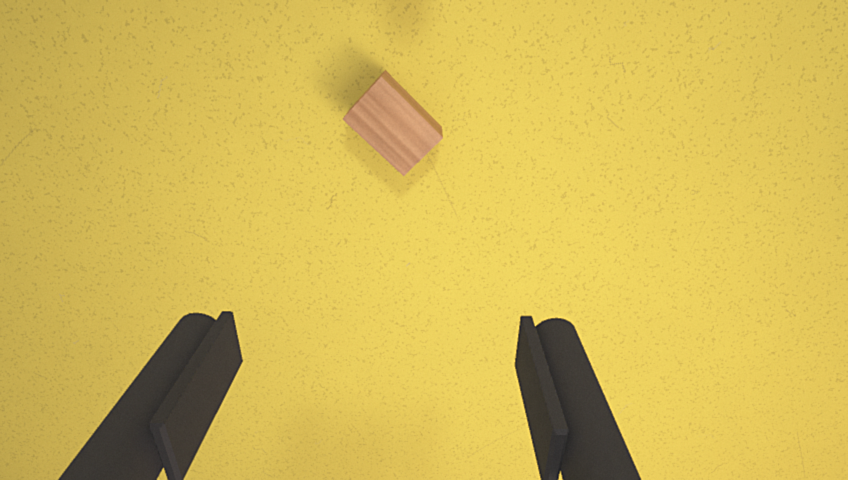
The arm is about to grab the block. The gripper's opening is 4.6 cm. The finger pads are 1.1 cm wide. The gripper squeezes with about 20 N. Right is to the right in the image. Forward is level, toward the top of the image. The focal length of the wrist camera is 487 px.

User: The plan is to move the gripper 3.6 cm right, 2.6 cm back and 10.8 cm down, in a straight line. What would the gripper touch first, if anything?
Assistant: Nothing

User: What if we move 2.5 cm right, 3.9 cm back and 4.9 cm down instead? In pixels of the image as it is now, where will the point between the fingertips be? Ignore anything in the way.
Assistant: [485, 338]
